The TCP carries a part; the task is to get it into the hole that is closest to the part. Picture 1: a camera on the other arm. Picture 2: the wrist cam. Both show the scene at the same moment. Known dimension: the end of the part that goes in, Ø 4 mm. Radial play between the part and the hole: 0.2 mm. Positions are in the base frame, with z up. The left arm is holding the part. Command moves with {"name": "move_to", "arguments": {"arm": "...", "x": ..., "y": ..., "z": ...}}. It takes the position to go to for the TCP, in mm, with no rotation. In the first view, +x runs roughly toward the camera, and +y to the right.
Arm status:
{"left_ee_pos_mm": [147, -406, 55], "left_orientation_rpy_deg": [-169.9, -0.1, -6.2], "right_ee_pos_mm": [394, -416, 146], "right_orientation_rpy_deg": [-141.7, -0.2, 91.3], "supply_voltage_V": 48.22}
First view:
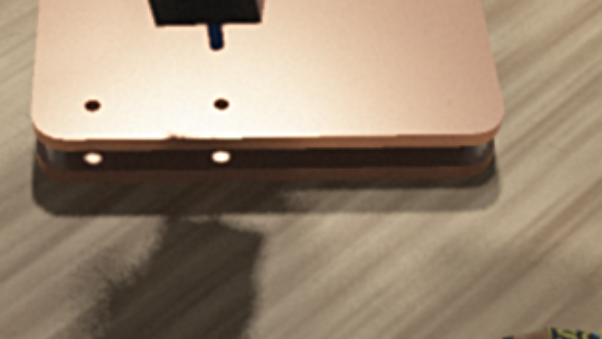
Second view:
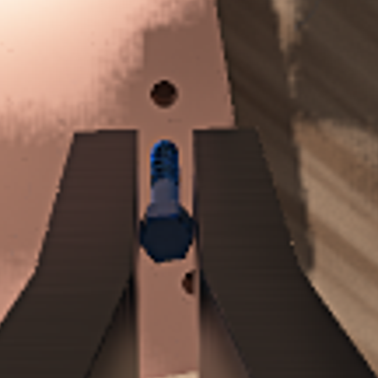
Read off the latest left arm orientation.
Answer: [-169.9, -0.1, -6.2]

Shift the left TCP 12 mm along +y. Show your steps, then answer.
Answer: Now at [147, -406, 55]
Move by [0, 12, 0]
x: 147 + 0 = 147
y: -406 + 12 = -394
z: 55 + 0 = 55
Answer: {"name": "move_to", "arguments": {"arm": "left", "x": 147, "y": -394, "z": 55}}

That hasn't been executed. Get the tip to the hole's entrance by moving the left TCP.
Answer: {"name": "move_to", "arguments": {"arm": "left", "x": 147, "y": -405, "z": 35}}
